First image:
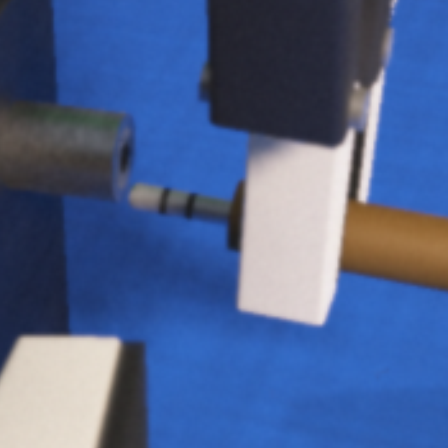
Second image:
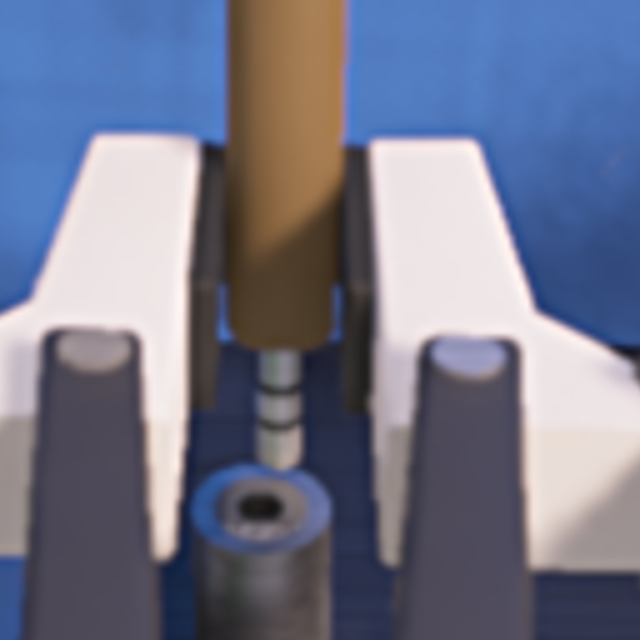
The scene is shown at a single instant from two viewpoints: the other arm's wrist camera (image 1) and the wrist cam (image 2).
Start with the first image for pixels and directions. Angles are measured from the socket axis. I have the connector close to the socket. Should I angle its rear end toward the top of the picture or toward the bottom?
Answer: Top
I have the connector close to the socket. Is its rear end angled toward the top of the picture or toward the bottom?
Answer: Bottom
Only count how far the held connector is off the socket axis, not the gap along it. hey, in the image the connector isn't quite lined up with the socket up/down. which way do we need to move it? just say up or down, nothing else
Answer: up
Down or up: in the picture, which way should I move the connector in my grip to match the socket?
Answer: up
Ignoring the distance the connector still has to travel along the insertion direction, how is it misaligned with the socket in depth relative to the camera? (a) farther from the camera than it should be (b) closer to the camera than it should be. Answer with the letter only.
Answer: a
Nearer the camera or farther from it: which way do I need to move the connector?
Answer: Nearer the camera.
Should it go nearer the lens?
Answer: Yes
